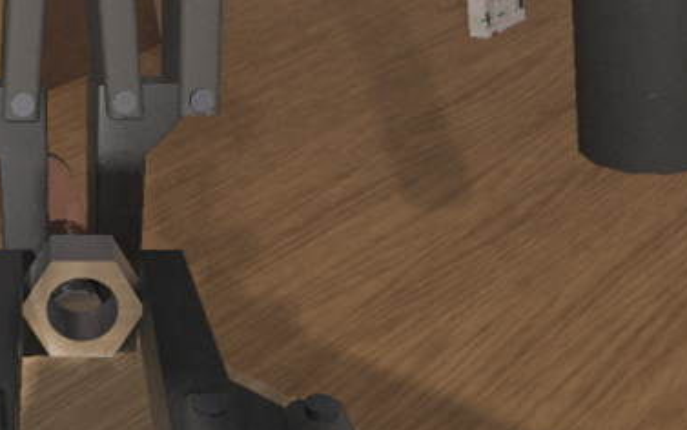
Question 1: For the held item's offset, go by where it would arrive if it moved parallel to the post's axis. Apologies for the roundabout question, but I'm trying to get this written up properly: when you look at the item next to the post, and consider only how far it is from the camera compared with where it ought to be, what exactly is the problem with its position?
It's too close to the camera
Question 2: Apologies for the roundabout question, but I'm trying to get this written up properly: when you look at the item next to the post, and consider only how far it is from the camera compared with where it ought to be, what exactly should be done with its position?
Move it farther from the camera
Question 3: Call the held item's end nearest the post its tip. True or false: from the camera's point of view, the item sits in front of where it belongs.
True
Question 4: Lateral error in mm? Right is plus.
3 mm
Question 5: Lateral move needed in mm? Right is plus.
-3 mm
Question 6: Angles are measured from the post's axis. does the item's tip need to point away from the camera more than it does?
yes
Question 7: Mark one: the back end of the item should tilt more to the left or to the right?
right
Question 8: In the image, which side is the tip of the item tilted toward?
Right
